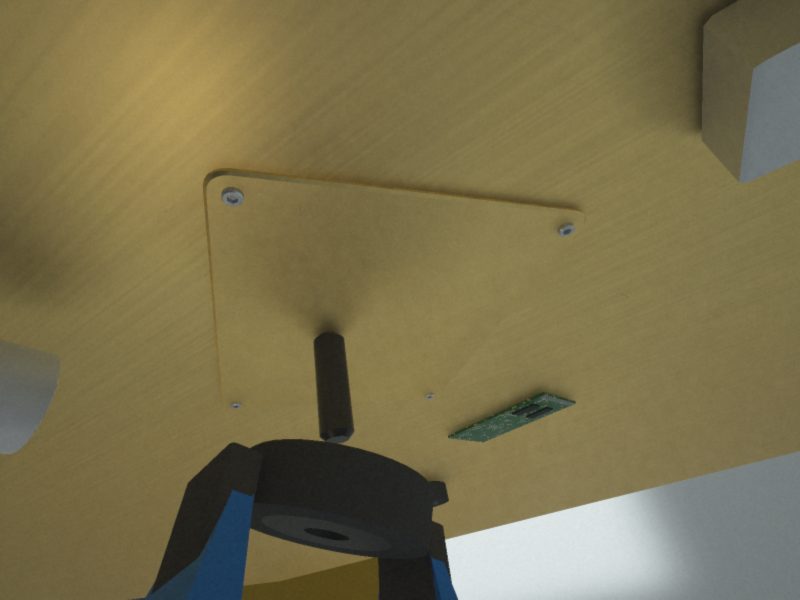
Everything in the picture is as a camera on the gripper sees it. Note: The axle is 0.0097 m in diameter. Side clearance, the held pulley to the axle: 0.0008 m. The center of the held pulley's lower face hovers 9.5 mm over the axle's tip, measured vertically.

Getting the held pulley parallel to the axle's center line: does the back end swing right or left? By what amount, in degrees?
19° right

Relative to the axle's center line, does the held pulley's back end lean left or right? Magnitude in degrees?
19° left

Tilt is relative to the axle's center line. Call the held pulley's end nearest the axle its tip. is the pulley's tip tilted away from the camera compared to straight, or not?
yes

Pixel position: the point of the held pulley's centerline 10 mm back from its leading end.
[330, 517]

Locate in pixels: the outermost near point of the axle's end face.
[337, 436]

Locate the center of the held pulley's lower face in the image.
[340, 475]

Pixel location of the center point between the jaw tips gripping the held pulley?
[328, 505]

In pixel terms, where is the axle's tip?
[337, 440]

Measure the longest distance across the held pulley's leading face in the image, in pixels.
191

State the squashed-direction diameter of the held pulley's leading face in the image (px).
55

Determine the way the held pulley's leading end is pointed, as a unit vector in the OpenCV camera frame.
[0.15, -0.77, 0.62]

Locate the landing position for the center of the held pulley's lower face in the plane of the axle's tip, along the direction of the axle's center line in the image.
[337, 440]

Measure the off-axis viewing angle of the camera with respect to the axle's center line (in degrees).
73

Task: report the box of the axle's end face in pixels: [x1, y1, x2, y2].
[325, 436, 349, 444]

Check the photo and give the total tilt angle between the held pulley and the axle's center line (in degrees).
19
